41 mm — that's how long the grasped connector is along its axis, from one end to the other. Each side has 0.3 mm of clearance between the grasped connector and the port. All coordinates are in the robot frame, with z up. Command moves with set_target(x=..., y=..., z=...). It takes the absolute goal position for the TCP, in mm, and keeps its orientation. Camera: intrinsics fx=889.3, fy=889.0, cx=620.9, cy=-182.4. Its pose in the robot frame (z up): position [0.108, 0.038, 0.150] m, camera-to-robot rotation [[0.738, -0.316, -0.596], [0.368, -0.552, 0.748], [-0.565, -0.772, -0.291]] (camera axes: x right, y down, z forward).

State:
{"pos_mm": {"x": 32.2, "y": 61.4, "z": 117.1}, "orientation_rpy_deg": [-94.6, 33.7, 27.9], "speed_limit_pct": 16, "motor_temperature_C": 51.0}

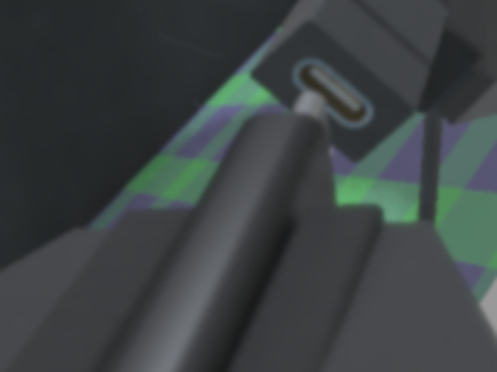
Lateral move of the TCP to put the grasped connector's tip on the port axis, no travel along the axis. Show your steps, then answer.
Now at {"x": 32.2, "y": 61.4, "z": 117.1}
Move by {"x": -1.3, "y": -0.8, "z": -0.8}
x: 32.2 - 1.3 = 30.9
y: 61.4 - 0.8 = 60.6
z: 117.1 - 0.8 = 116.3
=> set_target(x=30.9, y=60.6, z=116.3)
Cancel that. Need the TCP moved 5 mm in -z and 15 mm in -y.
set_target(x=32.2, y=46.4, z=112.1)
